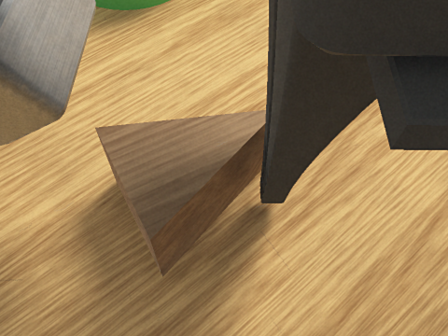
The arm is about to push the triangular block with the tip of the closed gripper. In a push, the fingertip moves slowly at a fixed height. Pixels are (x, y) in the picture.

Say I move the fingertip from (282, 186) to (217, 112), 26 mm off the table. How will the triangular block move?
It slides, and turns counterclockwise by about 40° (seen from above).
